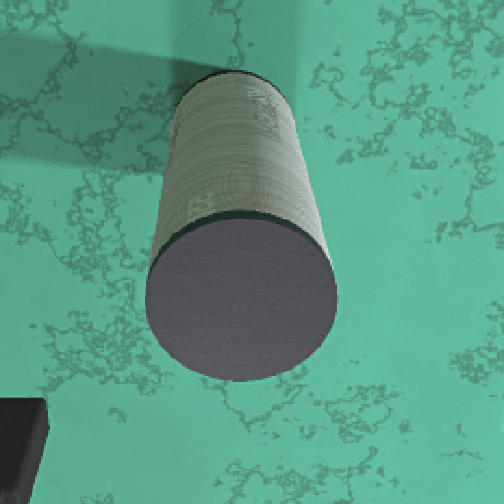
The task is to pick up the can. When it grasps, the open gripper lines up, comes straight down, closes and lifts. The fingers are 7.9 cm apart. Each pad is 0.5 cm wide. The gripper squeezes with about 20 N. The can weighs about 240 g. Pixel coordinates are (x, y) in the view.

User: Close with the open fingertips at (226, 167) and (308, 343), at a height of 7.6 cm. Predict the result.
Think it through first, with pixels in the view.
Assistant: Way in: a finger hits the can at (204, 227).
Answer: A finger hits the can on the way in.
